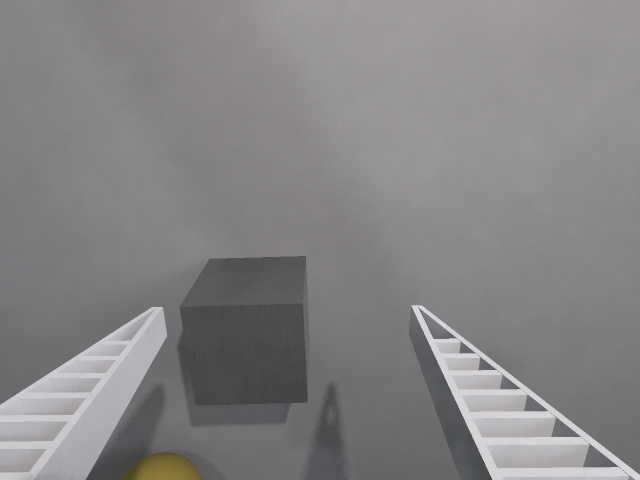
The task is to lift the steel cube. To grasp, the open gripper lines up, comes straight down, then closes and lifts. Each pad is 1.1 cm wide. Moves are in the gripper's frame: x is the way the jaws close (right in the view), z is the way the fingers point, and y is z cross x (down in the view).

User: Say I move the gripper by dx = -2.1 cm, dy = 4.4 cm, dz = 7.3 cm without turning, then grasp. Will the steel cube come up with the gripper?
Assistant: Yes.

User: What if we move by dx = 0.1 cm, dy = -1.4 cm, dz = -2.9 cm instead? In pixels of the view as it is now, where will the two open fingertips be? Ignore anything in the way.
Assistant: (123, 333) and (439, 331)

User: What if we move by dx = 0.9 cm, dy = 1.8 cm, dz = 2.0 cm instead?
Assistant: (210, 334) and (417, 332)

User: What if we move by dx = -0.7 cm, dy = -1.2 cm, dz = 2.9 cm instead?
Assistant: (169, 255) and (379, 254)

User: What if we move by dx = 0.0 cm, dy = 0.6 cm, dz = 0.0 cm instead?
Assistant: (167, 337) and (408, 336)

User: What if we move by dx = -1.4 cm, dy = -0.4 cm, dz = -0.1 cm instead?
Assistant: (120, 312) and (370, 311)

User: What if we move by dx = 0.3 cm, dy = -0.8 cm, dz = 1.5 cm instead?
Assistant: (184, 280) and (410, 279)

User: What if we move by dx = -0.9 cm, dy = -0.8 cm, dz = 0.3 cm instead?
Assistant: (139, 295) and (384, 294)

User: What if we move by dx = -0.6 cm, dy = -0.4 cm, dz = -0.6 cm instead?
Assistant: (137, 318) and (395, 317)
